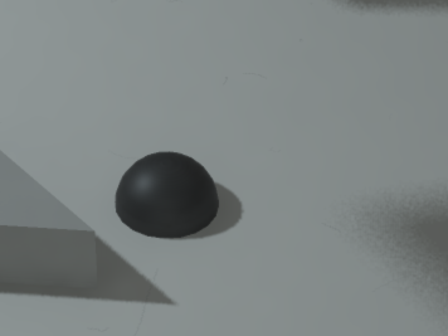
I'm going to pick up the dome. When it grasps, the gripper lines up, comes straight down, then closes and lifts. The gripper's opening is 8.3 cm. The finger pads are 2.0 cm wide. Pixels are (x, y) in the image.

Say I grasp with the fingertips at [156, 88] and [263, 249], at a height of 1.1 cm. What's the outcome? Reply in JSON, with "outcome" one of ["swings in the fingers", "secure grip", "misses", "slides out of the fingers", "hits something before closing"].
{"outcome": "slides out of the fingers"}
